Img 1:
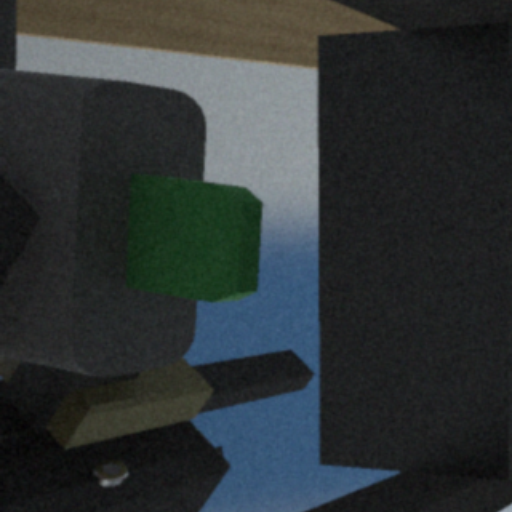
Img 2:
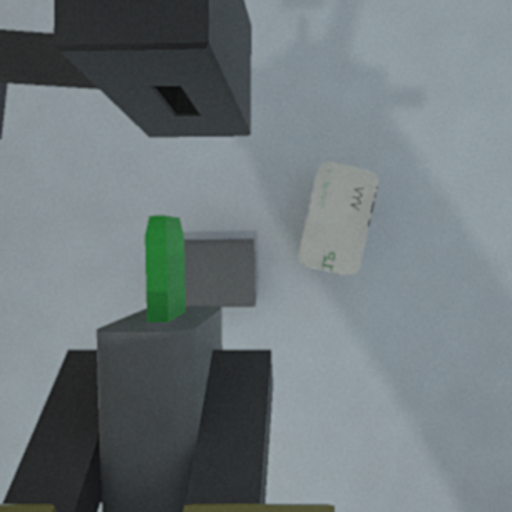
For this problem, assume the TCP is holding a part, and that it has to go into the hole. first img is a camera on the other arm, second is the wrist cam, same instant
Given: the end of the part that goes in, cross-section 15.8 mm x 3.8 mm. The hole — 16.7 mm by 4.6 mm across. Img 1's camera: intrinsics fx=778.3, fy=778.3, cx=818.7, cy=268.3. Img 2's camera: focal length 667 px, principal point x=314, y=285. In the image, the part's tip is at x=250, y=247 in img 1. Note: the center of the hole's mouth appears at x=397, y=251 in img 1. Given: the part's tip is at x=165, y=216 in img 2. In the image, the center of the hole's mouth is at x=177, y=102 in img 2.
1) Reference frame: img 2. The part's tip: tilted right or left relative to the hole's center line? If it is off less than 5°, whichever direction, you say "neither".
neither

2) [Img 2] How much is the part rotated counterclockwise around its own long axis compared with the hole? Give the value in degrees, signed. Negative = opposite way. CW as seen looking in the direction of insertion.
-2

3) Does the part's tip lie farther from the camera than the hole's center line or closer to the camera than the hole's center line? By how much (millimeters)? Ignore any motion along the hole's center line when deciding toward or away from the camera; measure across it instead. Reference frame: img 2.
farther, 0.9 mm

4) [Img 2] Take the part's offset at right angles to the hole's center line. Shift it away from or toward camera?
Toward

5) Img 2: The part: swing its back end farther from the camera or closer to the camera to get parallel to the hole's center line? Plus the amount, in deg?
closer, 7°

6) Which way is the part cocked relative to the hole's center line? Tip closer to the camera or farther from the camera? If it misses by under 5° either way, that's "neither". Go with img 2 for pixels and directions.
closer

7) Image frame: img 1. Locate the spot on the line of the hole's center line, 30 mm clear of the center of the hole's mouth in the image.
x=215, y=250

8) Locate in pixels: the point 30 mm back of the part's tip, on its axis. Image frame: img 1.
x=83, y=221

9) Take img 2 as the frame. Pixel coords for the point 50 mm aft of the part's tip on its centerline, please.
x=170, y=479

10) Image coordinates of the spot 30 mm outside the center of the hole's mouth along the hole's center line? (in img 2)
x=176, y=262

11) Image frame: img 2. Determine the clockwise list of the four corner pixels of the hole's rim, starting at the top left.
x=152, y=86, x=178, y=86, x=198, y=115, x=175, y=115

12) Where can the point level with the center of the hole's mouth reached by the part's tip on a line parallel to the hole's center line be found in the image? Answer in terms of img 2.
x=166, y=102

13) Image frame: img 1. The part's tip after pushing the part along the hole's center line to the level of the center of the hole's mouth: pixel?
x=384, y=248

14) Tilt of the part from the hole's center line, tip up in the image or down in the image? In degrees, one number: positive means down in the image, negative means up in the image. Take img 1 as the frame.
7

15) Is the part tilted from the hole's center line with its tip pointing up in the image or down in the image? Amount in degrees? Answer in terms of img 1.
down, 7°

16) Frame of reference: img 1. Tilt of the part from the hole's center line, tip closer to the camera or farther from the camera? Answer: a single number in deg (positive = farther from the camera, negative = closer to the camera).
0
